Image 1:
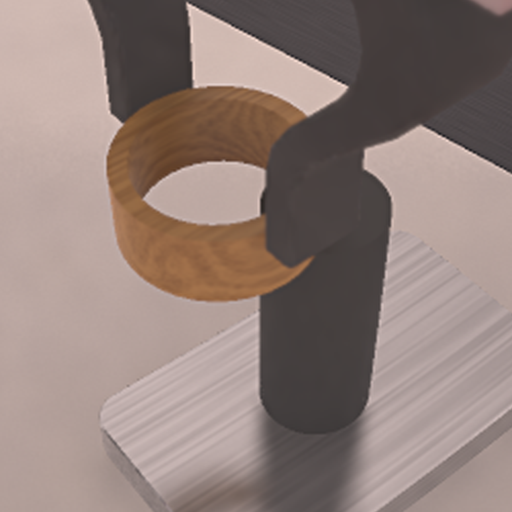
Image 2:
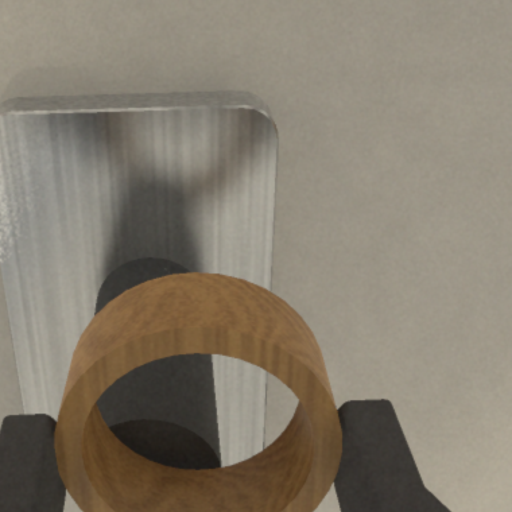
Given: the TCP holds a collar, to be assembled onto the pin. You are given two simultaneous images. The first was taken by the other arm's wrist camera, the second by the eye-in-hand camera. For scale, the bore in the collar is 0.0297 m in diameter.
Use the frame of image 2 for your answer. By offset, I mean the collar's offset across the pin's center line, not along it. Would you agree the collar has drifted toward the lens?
Yes
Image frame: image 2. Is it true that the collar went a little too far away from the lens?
No
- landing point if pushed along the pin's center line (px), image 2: (196, 385)
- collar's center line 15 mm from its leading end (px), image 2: (197, 452)
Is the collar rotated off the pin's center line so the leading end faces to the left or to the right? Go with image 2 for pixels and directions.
right
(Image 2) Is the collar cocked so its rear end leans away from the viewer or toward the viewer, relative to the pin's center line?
toward
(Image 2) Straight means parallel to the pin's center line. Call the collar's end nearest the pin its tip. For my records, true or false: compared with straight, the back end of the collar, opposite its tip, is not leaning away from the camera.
True
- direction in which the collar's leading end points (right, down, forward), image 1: [0.07, 0.75, 0.66]
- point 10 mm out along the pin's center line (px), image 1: (328, 163)
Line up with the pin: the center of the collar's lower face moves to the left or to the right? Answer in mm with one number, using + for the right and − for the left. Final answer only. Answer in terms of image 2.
-7.6
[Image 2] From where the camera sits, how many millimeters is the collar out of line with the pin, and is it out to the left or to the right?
7.6 mm, to the right
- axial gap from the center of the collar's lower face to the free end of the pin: 0.8 mm
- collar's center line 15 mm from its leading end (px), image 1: (216, 159)
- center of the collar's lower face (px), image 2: (197, 388)
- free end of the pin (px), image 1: (326, 204)
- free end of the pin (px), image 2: (147, 480)
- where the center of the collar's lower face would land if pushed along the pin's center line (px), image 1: (219, 224)
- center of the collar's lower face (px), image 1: (219, 220)
